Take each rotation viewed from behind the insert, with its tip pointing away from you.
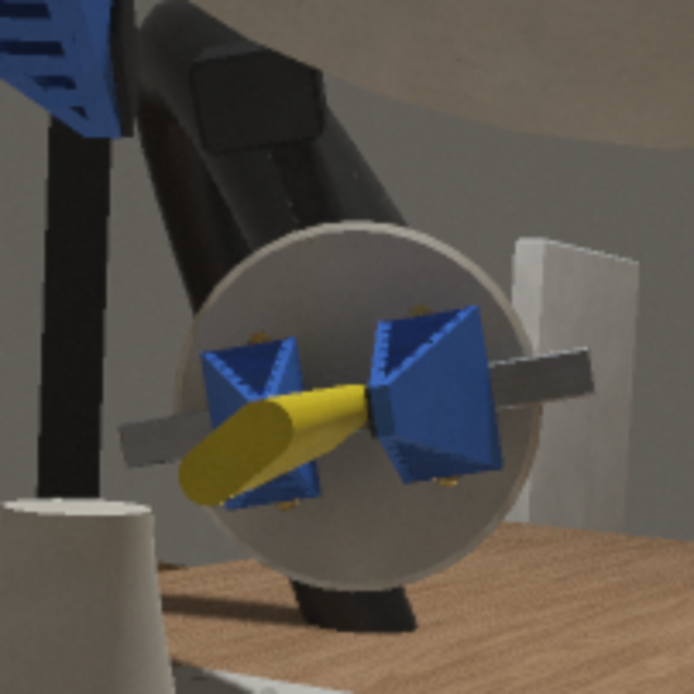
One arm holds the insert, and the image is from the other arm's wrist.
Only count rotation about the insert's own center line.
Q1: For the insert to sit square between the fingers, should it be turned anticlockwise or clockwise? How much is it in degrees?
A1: 30.2° anticlockwise
